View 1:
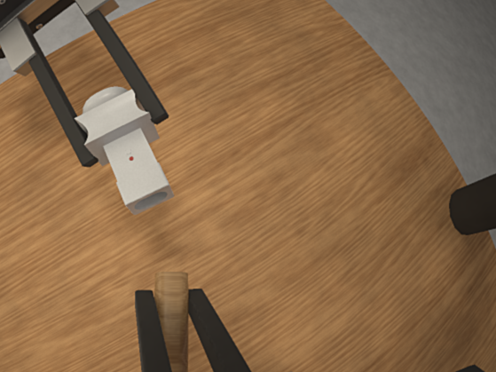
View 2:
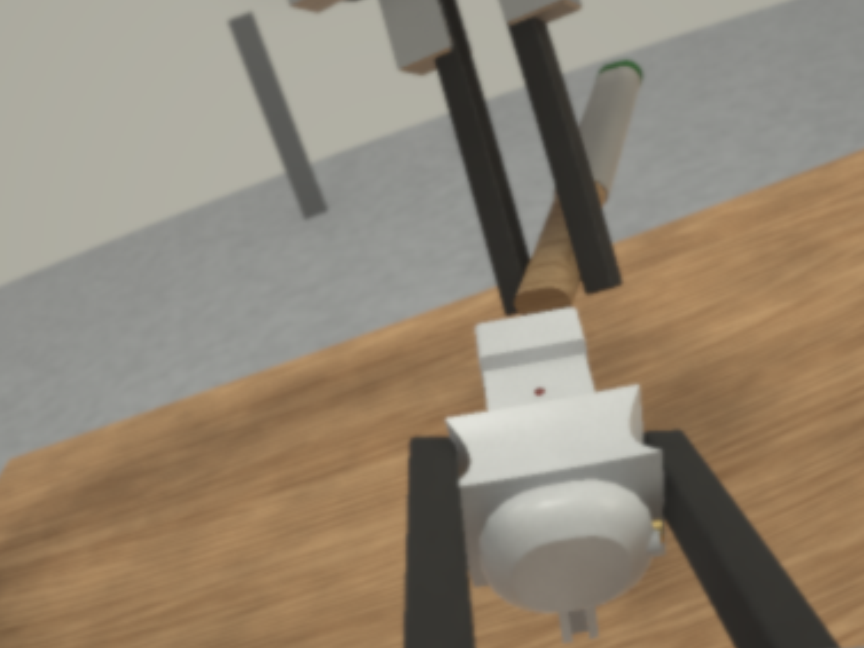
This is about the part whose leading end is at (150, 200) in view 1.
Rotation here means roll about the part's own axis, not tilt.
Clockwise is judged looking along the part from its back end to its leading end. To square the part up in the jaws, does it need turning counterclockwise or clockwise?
clockwise

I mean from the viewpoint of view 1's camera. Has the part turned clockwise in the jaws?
yes

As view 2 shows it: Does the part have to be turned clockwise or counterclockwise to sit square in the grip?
clockwise

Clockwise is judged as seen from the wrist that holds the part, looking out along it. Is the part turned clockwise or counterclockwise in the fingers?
counterclockwise
